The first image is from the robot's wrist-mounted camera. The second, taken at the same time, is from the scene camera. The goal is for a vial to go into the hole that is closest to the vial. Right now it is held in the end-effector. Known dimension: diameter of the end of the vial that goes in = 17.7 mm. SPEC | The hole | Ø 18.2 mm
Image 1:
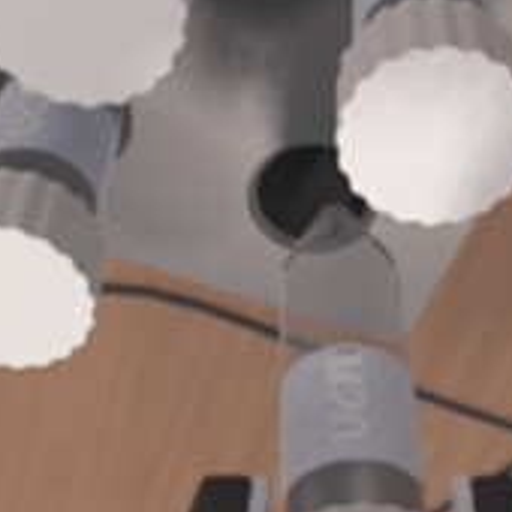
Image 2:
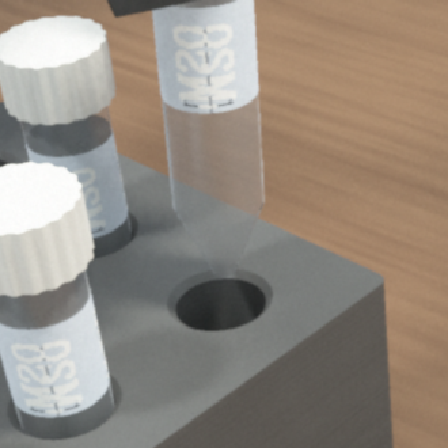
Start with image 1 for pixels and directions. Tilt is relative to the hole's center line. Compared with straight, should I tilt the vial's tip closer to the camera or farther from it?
Farther from the camera.
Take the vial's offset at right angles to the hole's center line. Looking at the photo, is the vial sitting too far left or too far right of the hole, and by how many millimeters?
Too far right, 3.5 mm
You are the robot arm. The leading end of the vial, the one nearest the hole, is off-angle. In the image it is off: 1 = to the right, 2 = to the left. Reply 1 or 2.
2
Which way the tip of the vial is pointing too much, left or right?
It points too much to the left.
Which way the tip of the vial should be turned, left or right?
It should be turned to the right.
